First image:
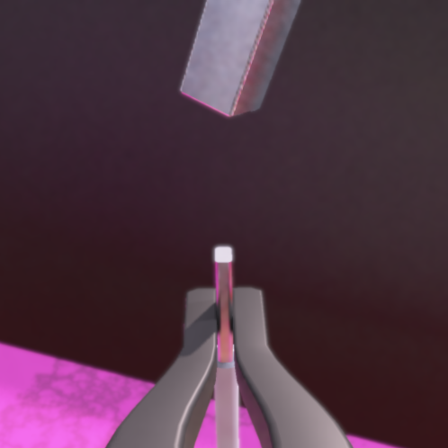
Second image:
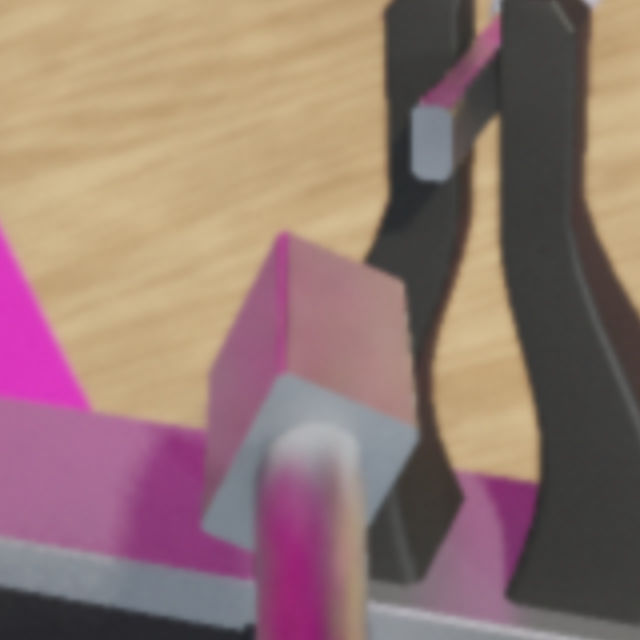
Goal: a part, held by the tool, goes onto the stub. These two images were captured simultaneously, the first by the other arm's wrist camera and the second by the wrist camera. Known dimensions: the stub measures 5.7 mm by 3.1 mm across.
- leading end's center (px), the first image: (221, 101)
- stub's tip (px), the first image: (223, 254)
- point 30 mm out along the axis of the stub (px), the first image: (219, 87)
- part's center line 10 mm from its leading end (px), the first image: (243, 34)
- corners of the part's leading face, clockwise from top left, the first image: (177, 91), (212, 86), (260, 109), (230, 118)
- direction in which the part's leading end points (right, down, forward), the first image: [-0.33, 0.80, 0.51]
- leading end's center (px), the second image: (305, 328)
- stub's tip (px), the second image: (431, 143)
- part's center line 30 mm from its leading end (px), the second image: (311, 575)
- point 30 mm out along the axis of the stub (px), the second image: (293, 312)
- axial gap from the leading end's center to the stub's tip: 28 mm
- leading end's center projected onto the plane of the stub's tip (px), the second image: (433, 167)
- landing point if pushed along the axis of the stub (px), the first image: (224, 259)
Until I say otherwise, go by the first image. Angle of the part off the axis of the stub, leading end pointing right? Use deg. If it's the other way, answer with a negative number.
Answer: -20.3
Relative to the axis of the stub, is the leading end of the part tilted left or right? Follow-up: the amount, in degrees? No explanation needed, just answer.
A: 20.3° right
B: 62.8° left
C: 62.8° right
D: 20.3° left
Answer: D
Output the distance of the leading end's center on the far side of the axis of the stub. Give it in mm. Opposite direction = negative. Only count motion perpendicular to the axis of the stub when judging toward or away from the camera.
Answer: -2
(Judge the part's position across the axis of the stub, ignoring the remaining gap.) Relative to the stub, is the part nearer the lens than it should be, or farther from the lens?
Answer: Nearer
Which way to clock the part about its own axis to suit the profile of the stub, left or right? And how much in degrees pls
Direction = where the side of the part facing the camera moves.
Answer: right, 26.8°
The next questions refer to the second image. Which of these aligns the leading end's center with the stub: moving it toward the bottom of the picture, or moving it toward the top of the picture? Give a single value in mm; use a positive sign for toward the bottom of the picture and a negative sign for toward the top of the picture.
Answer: -2
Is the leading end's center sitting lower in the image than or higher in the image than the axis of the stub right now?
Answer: lower
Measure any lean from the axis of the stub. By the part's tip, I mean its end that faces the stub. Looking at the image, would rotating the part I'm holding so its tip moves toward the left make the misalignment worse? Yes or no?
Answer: Yes
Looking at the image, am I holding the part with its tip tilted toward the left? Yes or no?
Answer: Yes
